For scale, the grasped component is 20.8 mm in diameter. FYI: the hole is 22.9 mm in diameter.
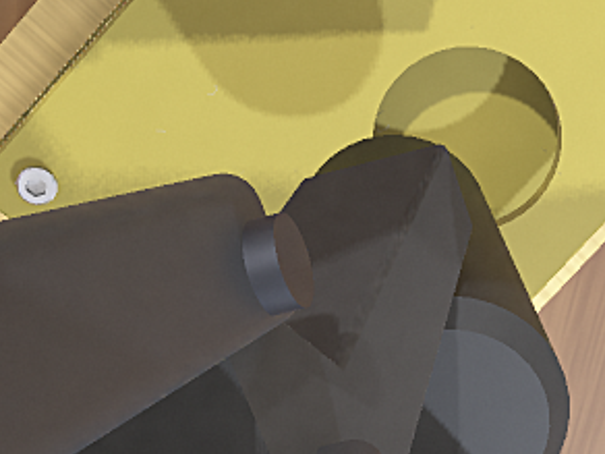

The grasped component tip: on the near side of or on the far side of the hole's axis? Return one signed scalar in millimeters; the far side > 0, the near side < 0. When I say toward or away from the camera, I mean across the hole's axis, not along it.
1.1
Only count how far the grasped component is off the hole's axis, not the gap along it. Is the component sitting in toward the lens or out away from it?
out
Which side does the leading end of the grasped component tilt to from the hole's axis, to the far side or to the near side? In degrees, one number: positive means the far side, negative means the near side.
0
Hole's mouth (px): (468, 141)
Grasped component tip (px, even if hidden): (393, 222)
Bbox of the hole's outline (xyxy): [372, 46, 561, 231]
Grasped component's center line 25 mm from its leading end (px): (412, 299)
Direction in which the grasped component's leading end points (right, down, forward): [-0.22, -0.39, 0.89]
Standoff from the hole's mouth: 17.1 mm
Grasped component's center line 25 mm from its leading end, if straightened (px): (412, 299)
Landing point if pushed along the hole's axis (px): (382, 179)
